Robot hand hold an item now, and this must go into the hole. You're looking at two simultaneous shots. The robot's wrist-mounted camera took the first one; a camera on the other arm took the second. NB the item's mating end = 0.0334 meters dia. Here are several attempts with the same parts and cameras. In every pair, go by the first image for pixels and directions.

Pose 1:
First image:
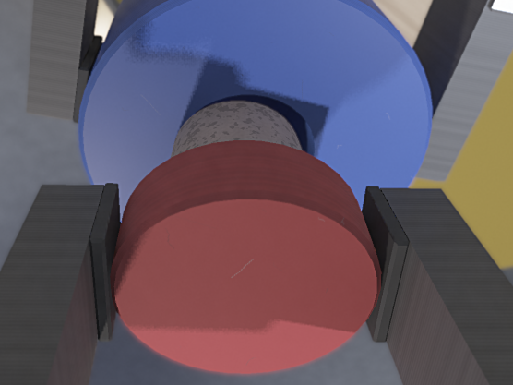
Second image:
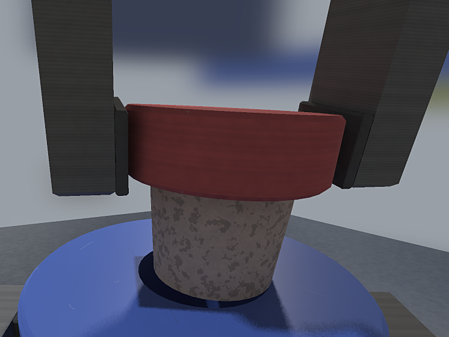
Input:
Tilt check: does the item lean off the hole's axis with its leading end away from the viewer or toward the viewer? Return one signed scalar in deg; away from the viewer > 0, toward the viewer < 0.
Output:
0.3
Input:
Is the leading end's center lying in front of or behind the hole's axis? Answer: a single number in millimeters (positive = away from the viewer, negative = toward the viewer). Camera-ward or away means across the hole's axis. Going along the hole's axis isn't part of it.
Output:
-0.8
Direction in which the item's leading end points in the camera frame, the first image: [0.01, -0.49, 0.87]

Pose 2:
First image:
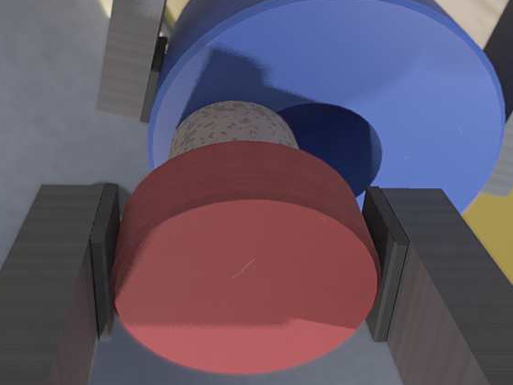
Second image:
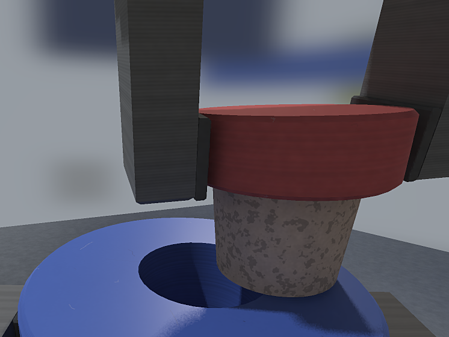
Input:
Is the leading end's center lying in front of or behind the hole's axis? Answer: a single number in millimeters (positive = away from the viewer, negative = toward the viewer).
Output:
-5.4
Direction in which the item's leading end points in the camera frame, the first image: [-0.01, -0.49, 0.87]

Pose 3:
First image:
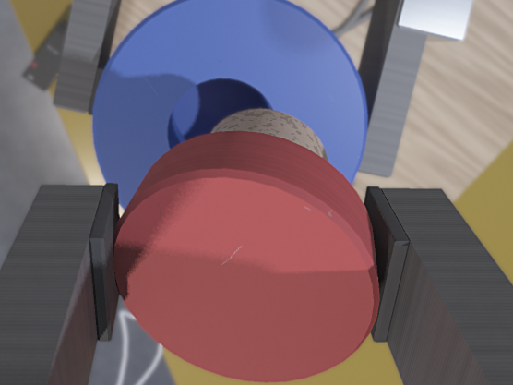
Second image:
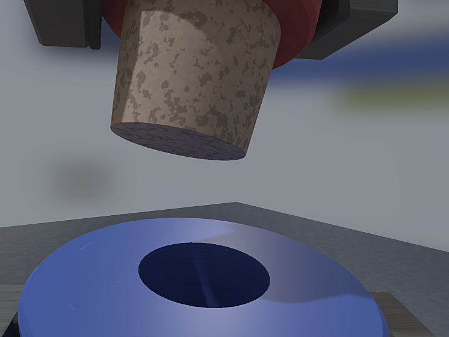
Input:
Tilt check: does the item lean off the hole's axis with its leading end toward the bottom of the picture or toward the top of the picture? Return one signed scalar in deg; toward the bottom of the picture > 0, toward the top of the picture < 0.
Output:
-14.6
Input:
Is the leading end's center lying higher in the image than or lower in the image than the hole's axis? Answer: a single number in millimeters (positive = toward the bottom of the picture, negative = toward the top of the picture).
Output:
-0.3
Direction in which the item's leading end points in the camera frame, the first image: [0.23, -0.38, 0.90]

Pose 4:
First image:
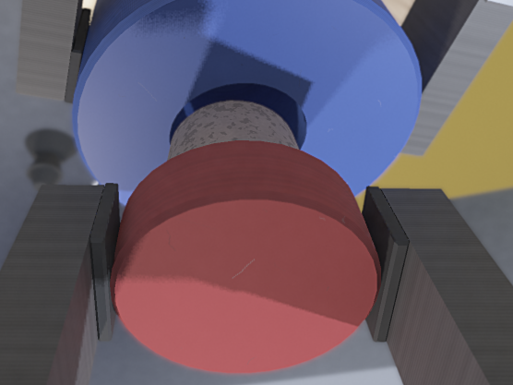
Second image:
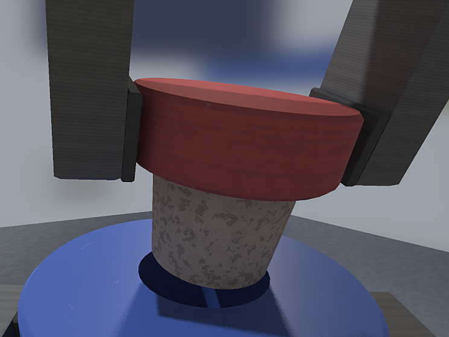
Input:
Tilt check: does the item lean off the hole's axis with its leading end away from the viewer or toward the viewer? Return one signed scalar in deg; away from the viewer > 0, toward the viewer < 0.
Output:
8.6
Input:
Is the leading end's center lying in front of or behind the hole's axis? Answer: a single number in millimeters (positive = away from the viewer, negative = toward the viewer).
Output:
1.1
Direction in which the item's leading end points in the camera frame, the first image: [-0.01, -0.49, 0.87]
